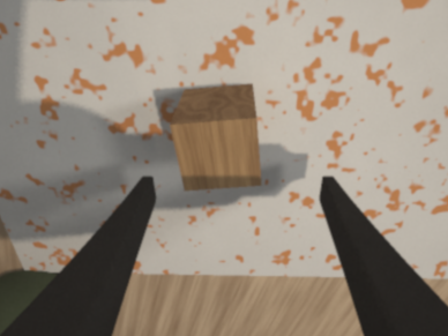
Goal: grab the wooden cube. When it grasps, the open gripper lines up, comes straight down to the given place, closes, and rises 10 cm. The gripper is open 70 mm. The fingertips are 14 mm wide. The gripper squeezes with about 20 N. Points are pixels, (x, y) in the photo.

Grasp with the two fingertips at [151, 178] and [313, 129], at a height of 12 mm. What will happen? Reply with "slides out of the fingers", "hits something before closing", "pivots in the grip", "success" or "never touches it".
success
